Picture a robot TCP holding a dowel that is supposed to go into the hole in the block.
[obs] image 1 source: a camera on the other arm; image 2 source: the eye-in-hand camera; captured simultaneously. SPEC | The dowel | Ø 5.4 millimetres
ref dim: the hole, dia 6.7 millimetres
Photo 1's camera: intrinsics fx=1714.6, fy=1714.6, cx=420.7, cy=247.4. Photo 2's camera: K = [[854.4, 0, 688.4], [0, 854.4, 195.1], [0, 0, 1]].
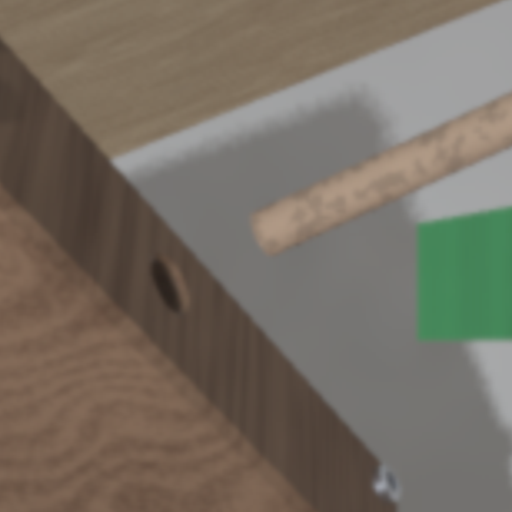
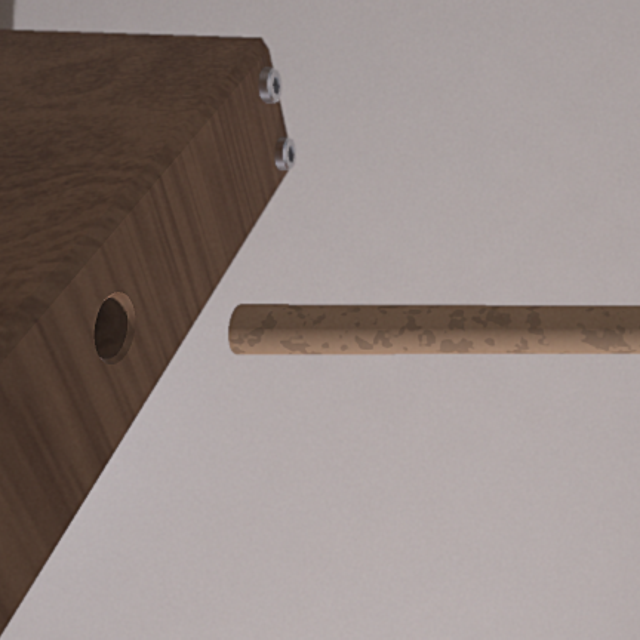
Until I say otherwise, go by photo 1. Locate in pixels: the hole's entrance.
(170, 284)
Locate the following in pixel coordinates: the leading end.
(263, 233)
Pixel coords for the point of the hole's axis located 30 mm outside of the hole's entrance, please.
(397, 179)
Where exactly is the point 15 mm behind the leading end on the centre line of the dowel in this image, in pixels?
(378, 180)
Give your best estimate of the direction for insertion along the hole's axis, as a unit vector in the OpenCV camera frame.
[-0.88, 0.39, 0.28]
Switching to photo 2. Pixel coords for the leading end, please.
(239, 329)
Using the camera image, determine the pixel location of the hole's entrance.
(115, 328)
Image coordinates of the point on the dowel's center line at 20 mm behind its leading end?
(428, 329)
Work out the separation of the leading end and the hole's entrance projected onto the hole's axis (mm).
13.0
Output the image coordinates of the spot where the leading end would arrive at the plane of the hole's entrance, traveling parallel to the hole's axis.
(111, 329)
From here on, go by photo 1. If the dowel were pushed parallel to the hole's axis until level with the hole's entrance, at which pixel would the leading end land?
(167, 278)
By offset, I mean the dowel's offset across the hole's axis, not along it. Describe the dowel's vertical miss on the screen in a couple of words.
Too far up
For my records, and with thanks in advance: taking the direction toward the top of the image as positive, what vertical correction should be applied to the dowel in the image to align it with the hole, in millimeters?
-0.7 mm
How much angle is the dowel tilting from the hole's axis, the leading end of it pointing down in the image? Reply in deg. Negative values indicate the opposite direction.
0.0
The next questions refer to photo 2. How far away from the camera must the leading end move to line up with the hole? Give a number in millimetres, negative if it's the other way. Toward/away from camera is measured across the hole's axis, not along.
0.7
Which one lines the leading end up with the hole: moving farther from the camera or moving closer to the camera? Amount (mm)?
0.7 mm farther
